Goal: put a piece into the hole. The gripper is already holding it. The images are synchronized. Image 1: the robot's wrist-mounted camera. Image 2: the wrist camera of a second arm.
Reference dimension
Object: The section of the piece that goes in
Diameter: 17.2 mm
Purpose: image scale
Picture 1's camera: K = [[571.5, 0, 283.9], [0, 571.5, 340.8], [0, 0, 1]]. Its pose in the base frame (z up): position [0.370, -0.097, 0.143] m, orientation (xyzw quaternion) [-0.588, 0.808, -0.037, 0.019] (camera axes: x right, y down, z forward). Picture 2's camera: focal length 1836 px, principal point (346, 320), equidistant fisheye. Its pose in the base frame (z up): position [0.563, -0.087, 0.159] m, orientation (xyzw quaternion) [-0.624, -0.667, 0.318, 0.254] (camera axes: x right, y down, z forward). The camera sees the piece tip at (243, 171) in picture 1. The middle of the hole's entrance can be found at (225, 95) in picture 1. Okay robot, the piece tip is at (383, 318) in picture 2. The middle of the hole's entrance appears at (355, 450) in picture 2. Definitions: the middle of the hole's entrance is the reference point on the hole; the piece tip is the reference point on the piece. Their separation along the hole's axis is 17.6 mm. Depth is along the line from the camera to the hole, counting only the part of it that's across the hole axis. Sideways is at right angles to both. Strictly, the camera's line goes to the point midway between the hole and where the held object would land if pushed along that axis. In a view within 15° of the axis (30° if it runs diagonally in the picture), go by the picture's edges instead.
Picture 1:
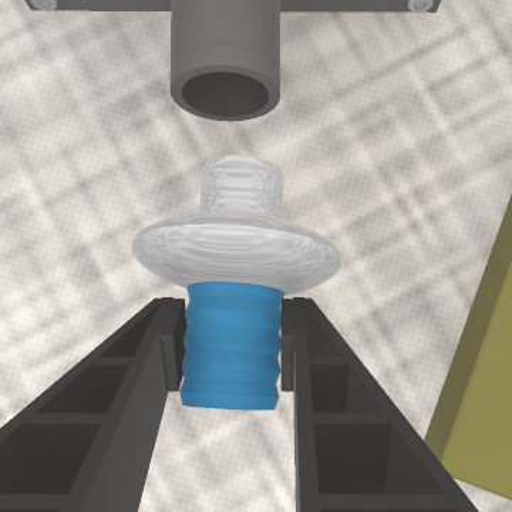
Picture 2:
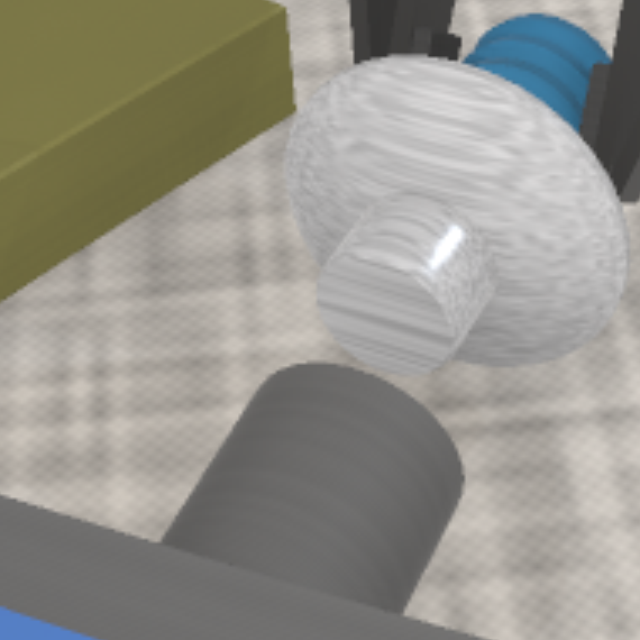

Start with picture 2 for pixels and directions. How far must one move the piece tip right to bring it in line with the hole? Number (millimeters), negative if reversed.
4.5

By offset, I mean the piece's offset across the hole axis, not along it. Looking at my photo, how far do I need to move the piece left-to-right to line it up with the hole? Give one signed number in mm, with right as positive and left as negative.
+4.5 mm

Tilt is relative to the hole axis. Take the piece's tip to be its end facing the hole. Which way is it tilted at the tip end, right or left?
left

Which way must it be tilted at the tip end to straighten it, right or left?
right

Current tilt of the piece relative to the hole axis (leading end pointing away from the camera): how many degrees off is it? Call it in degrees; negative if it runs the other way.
1.4
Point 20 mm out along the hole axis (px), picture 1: (225, 185)
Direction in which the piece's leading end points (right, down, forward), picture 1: [0.05, -1.00, 0.08]
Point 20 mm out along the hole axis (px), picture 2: (426, 326)
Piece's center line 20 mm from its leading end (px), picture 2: (457, 211)
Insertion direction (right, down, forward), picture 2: [-0.39, 0.63, -0.67]
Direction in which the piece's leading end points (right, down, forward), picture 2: [-0.44, 0.62, -0.65]
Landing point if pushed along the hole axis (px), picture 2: (318, 427)
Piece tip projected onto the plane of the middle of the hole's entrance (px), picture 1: (243, 91)
